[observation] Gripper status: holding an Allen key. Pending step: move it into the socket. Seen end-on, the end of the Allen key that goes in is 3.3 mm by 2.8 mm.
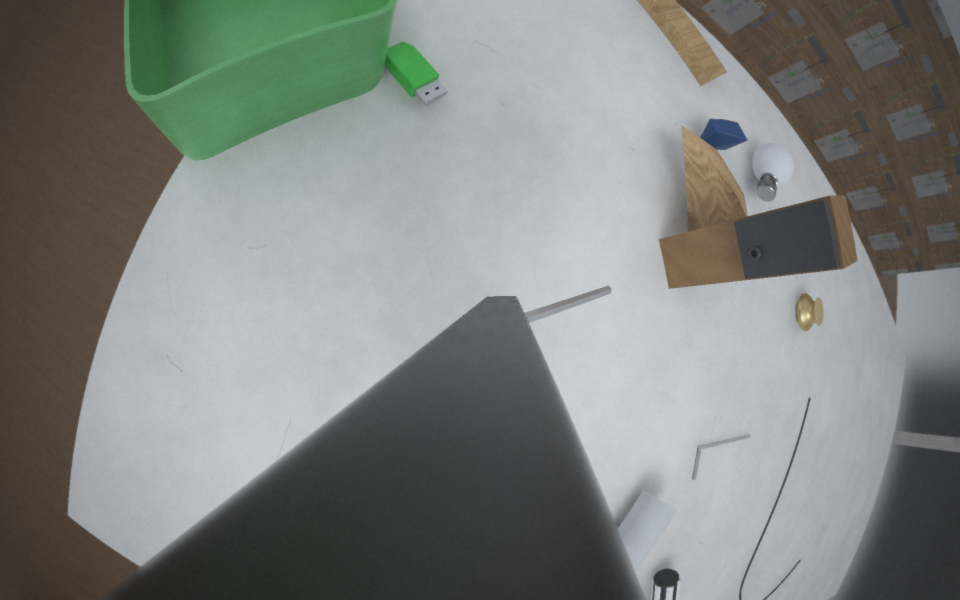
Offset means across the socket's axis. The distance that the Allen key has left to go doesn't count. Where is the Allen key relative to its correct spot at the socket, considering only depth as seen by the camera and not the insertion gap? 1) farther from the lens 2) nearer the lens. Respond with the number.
1
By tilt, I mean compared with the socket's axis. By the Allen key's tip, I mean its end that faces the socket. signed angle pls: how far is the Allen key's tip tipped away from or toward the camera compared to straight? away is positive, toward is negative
+21°
